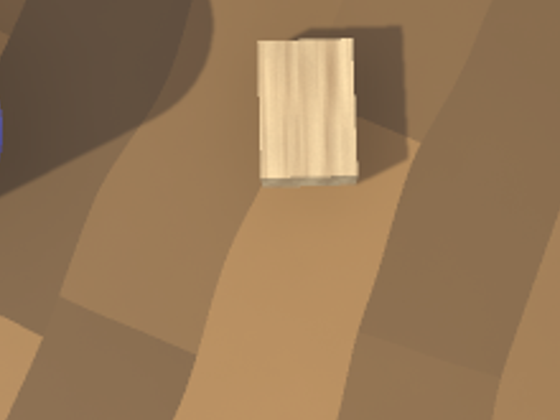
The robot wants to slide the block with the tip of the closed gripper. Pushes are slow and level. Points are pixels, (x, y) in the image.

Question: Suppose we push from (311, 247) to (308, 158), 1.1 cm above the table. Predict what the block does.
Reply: It slides along with almost no turn.
